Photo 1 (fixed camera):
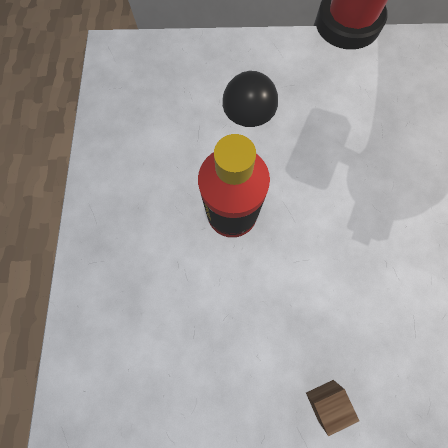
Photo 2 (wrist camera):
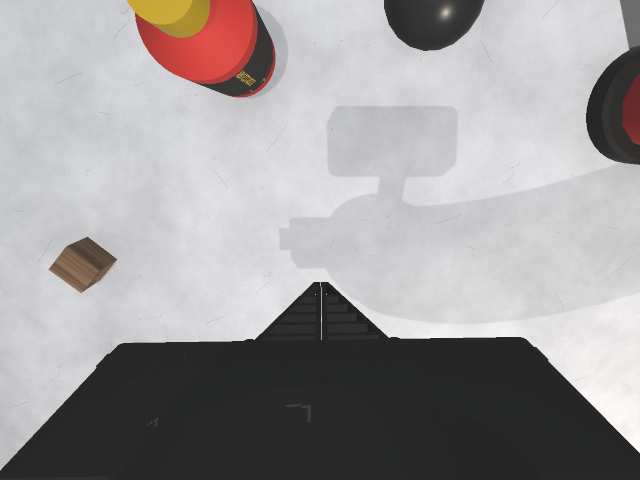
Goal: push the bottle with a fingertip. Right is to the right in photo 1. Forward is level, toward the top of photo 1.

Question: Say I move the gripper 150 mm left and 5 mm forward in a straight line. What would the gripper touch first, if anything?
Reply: Nothing
